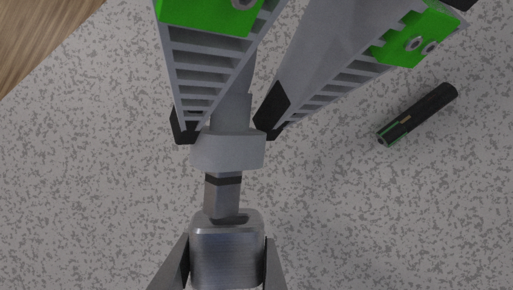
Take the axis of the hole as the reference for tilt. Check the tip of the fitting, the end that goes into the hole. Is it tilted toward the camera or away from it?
Away from it
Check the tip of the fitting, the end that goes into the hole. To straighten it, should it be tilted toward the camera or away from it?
Toward the camera
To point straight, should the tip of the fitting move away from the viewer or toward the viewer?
toward
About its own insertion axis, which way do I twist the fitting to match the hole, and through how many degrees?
Clockwise, through 27 degrees.
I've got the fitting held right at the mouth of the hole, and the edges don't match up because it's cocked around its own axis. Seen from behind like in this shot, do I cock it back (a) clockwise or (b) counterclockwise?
a
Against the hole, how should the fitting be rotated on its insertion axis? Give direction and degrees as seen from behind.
Clockwise 27°
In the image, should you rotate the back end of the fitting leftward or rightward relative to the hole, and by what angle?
Leftward, 5°
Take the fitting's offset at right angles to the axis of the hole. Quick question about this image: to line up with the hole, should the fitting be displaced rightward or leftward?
It should be displaced rightward.
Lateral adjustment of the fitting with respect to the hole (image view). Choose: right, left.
Right
